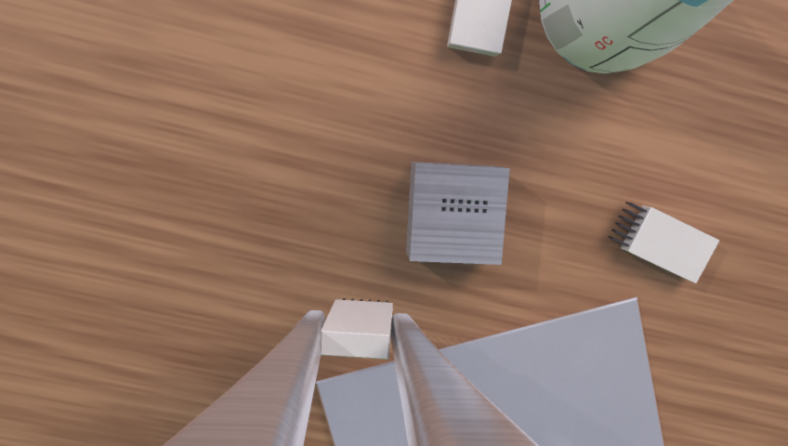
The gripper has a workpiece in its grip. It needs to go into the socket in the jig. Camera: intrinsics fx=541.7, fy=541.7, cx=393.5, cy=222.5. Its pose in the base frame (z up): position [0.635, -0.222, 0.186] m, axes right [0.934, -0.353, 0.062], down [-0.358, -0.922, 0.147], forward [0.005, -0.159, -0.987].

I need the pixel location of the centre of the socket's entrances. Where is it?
[464, 206]
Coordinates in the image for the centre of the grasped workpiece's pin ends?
[365, 304]
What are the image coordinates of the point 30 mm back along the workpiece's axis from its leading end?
[356, 340]
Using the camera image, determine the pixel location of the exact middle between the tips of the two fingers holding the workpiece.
[358, 326]
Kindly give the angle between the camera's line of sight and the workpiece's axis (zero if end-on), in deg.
17.0 degrees
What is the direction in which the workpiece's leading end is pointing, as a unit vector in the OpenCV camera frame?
[0.02, -0.14, 0.99]
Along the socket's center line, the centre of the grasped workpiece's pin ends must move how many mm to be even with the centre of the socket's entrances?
Unclear from nearly end-on: about 0 to 10 mm. A look from the side would help.
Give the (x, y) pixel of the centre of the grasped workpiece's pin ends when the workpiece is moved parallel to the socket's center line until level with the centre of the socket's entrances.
[365, 297]
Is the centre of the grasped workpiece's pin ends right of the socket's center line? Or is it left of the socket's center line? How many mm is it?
Left, 30.6 mm
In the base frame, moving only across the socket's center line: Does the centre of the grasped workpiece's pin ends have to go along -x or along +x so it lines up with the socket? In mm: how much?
+x, 38.6 mm
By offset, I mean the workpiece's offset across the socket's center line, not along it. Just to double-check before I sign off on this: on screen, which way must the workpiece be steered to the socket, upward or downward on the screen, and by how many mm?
Upward, 28.2 mm
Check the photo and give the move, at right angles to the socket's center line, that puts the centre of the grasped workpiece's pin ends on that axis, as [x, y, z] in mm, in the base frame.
[38.6, 15.6, 0.0]
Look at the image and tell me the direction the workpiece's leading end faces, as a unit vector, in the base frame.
[0.08, -0.04, -1.00]
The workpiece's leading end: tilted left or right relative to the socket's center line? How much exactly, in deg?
Right, 4.9 degrees
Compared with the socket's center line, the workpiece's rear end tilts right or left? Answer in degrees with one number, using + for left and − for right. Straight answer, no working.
+4.9
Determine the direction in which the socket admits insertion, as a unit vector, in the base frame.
[0.00, 0.00, -1.00]
